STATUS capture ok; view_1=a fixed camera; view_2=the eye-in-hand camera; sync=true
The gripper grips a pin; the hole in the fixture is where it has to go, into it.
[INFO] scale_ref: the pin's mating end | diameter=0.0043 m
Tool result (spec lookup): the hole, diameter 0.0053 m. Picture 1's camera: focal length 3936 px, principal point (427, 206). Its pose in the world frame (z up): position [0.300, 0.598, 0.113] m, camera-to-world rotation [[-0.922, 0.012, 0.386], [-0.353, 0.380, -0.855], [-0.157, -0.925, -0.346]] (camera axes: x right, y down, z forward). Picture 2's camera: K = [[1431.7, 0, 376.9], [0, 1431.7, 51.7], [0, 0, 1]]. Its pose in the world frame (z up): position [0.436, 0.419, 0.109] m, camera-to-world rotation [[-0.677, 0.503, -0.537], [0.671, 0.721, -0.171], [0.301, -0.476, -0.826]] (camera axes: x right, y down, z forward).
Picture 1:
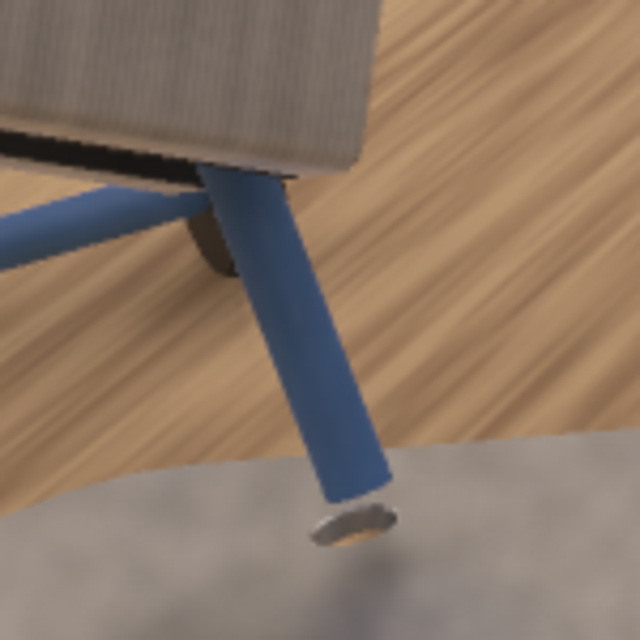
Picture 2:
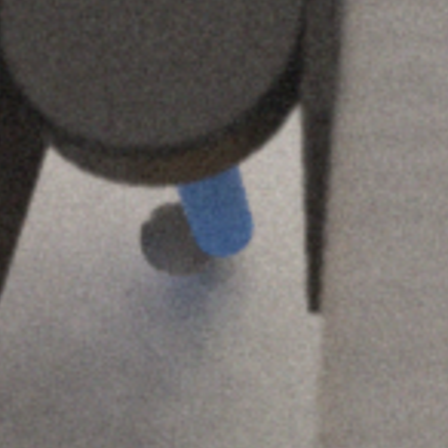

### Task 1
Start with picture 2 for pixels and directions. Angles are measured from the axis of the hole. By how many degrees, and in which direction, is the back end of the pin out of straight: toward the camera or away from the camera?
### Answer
6°, toward the camera
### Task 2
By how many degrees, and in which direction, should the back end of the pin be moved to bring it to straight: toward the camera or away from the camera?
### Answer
6°, away from the camera
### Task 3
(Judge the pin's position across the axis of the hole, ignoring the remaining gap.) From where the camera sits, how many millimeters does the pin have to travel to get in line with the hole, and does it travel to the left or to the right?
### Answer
2.7 mm, to the left
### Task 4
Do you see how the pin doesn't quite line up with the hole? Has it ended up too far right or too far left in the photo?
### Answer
It's ended up too far right.
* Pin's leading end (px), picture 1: (360, 490)
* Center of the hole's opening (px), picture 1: (354, 525)
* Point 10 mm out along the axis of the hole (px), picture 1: (313, 376)
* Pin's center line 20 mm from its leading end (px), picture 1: (241, 180)
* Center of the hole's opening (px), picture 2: (178, 238)
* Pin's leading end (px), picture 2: (223, 227)
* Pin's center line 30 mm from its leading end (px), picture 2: (165, 50)
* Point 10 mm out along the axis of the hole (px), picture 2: (196, 191)
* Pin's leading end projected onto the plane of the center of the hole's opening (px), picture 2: (217, 241)
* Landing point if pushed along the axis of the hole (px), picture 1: (373, 537)
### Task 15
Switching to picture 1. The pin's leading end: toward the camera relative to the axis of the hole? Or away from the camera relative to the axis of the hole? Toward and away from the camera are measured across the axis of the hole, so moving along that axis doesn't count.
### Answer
Toward
